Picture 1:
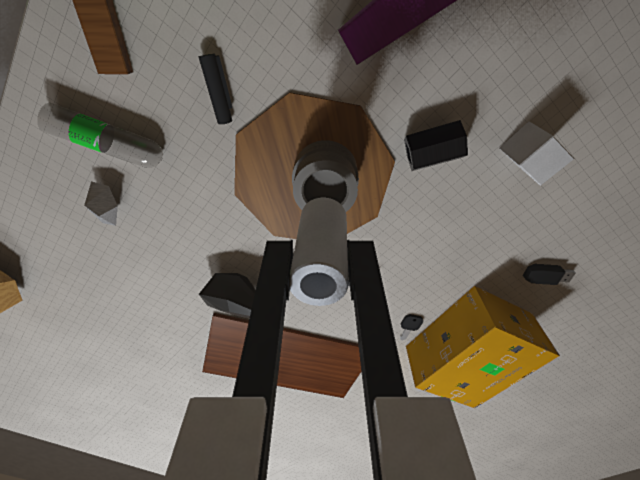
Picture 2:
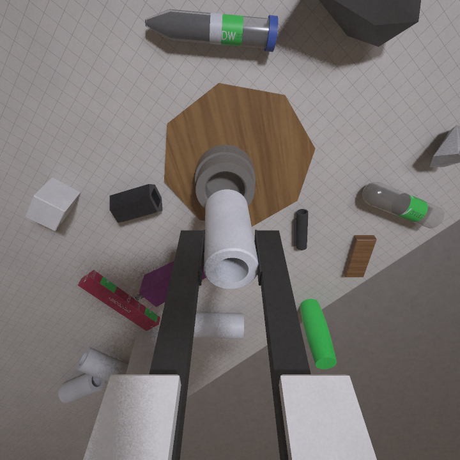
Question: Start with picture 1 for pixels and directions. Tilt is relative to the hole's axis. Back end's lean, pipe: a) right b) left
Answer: b

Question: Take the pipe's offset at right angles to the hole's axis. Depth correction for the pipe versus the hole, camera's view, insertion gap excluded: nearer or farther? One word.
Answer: nearer

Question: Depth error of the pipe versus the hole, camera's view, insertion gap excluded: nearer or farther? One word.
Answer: farther

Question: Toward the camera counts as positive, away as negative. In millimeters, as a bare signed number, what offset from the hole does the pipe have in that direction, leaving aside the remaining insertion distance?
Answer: -3.1
